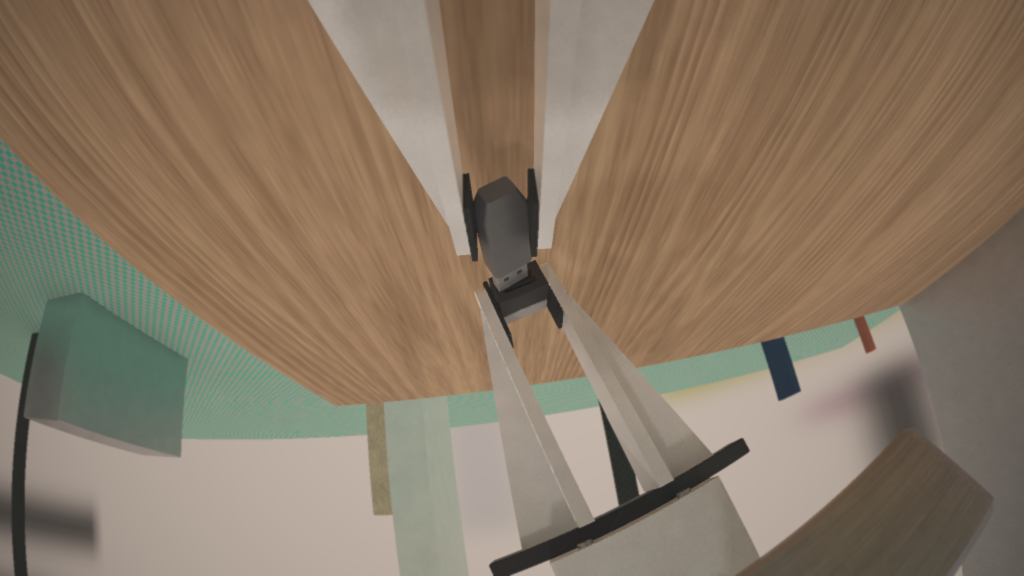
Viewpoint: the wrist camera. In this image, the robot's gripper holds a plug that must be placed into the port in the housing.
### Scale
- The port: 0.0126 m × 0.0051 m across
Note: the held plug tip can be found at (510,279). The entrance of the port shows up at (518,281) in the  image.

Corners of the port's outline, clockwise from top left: (499,281), (531,269), (537,280), (504,293)
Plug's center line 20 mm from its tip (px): (505,246)
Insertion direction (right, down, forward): [0.02, 0.43, 0.90]
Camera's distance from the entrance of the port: 15.8 cm
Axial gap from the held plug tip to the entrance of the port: 0.5 mm
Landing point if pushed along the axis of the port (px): (511,280)
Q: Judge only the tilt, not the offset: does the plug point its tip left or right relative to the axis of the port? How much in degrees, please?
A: 2 degrees right
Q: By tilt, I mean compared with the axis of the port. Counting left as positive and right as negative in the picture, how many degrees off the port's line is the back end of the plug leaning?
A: 2°
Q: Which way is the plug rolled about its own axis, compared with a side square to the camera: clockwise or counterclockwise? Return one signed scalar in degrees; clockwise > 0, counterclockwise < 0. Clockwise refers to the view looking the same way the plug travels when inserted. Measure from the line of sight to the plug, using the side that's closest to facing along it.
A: -24
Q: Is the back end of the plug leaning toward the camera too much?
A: No
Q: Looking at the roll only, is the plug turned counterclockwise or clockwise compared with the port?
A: Counterclockwise
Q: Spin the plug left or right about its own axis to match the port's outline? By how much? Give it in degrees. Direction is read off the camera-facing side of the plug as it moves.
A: 9 degrees left
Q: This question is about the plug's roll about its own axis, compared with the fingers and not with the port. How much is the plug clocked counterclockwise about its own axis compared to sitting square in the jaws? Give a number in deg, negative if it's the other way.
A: 28
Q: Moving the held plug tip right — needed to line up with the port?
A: Yes
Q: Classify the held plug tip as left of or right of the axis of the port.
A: Left
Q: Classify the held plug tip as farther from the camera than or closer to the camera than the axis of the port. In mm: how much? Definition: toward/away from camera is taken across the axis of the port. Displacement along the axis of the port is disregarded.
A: 0.5 mm farther
